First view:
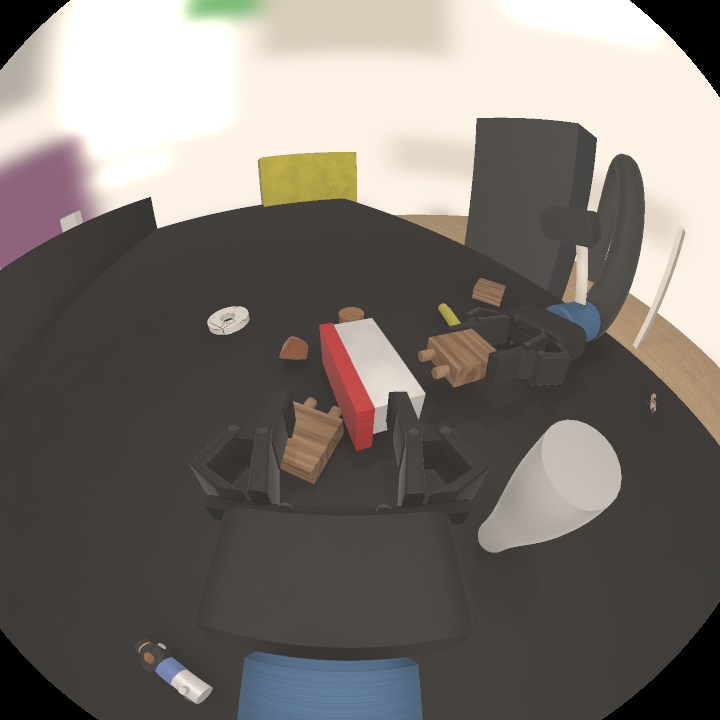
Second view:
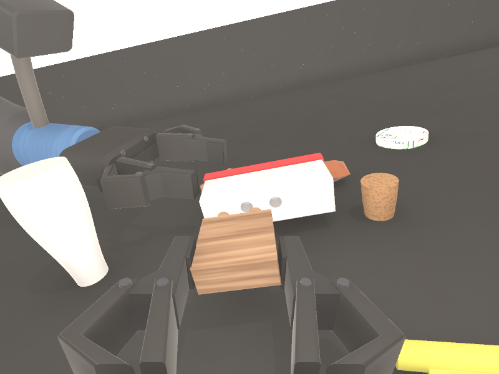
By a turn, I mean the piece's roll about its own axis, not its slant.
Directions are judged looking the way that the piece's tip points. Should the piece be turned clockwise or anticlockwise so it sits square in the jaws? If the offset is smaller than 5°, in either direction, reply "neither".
Clockwise

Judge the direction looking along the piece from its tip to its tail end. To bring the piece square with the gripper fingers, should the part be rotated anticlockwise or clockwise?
Anticlockwise

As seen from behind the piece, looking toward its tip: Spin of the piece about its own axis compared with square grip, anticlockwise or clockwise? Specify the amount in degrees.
Anticlockwise, 9°

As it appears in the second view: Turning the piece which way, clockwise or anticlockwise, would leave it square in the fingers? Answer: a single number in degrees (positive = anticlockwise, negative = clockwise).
-9
